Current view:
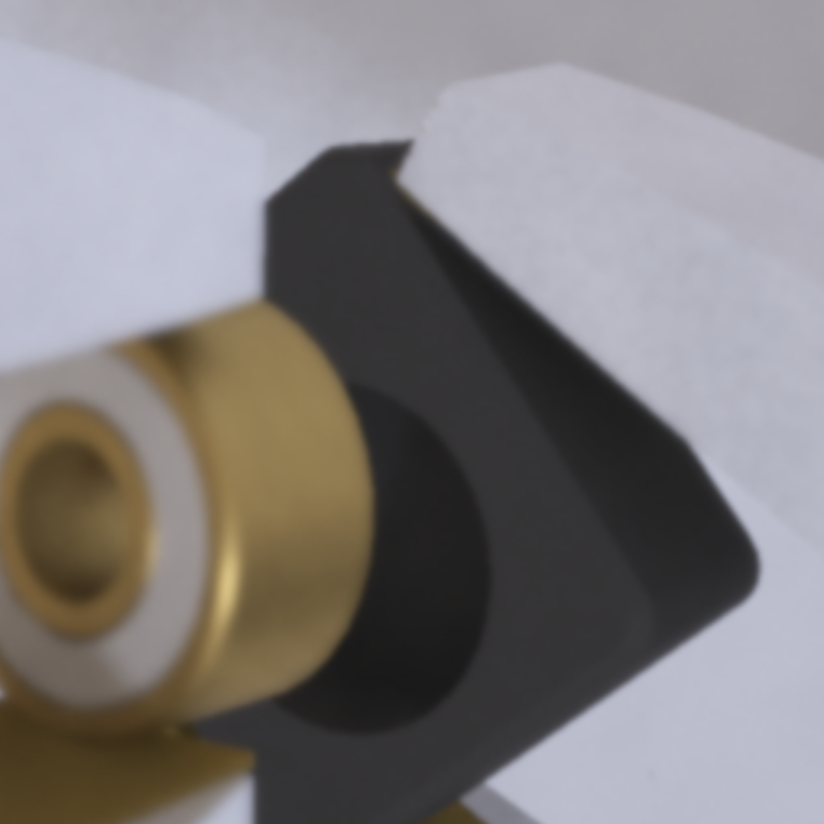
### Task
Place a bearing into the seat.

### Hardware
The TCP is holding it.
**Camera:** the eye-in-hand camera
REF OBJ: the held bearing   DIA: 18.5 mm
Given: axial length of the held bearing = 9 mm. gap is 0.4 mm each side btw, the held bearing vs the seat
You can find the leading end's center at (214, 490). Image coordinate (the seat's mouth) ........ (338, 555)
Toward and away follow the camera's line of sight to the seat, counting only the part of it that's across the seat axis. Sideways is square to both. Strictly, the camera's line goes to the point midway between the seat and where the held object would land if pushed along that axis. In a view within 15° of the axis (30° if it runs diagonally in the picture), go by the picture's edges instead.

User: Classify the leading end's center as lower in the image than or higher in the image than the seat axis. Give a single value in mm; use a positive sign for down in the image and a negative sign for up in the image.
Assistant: -4.9
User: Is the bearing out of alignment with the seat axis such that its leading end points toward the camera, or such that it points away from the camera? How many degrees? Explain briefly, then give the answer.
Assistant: If it were straight, the bearing would be seen about 36° from end-on
It's seen about 43° from end-on
Its rear end leans 43 - 36 = 7° away from the camera, so its leading end points toward the camera
Final answer: Toward, 7°
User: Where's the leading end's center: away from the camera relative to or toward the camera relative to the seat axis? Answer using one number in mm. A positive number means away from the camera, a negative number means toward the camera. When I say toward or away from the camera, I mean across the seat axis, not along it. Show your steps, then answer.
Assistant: Leading end at (214, 490), seat at (338, 555)
Gap along the axis ≈ 23.1 mm
Pushed straight in, it lands at (455, 422)
Its miss has a component of 150.6 px toward the camera
Scale that way ≈ 15.42 px/mm
Offset = 150.6 / 15.42 = 9.8 mm
Final answer: -9.8
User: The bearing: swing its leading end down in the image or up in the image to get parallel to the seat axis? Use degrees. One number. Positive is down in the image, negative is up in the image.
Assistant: -3
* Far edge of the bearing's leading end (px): (81, 536)
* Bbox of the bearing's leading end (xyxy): [73, 287, 371, 699]
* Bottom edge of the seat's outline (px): (390, 731)
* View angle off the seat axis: 34°
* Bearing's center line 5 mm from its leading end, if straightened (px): (150, 508)
